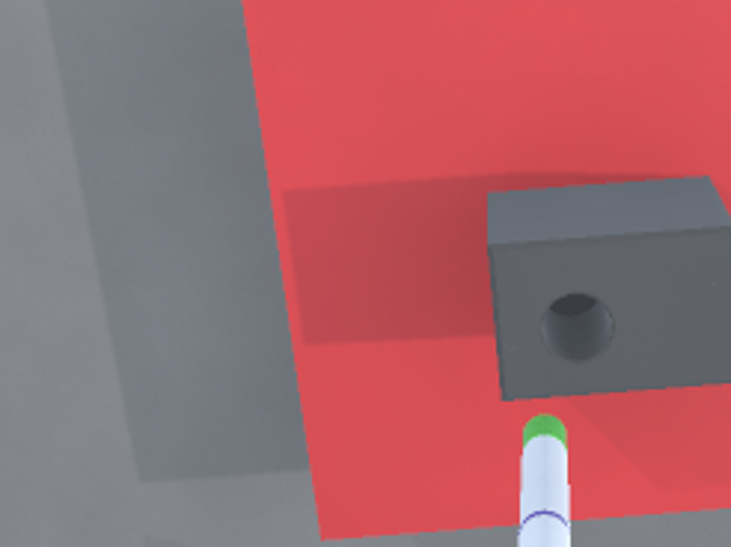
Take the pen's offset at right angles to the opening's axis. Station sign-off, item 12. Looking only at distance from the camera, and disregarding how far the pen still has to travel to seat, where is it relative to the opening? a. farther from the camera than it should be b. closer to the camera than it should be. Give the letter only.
a

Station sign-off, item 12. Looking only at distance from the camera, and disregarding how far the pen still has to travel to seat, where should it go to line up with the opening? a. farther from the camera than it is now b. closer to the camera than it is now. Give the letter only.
b

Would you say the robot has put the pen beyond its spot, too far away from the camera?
Yes

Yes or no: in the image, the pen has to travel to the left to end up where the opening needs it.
No

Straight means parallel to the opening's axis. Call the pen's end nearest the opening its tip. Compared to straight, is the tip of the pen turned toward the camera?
No

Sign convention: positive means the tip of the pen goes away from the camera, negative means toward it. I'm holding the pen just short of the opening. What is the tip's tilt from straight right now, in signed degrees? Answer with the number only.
3.9
